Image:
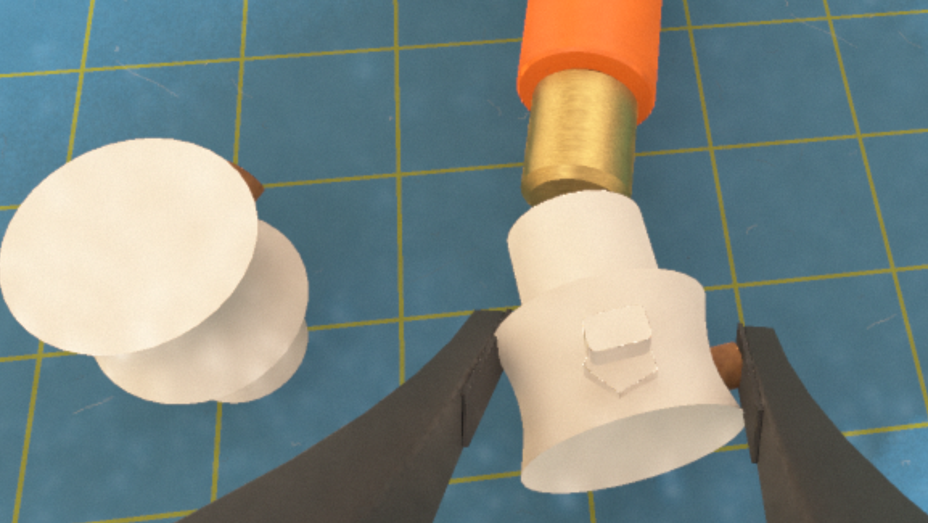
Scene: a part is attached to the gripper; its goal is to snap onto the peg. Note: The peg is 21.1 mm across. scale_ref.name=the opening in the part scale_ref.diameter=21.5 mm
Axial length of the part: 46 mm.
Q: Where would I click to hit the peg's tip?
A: [575, 203]
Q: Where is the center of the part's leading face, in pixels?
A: [574, 230]
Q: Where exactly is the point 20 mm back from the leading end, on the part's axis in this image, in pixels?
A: [600, 321]
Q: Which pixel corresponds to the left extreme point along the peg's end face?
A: [529, 198]
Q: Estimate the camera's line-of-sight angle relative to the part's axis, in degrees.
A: 59.1
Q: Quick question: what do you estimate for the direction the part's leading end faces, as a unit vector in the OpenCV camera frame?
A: [-0.27, -0.88, 0.38]
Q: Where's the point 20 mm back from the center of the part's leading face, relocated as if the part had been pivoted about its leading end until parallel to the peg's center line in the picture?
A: [565, 326]
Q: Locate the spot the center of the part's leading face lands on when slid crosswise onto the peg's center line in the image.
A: [573, 222]
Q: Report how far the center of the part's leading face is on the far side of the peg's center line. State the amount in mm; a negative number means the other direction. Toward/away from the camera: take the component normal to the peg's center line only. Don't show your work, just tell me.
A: +2.7
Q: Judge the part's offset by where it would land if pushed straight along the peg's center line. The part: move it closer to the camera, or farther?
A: Closer
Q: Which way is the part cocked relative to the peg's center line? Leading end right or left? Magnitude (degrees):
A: 18.0° left
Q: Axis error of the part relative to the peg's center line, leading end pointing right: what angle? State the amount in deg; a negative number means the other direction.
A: -18.0
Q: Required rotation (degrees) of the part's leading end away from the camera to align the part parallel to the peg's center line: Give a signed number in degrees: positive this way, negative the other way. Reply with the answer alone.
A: -4.0
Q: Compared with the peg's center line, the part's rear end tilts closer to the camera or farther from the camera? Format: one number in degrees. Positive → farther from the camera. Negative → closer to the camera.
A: -4.0
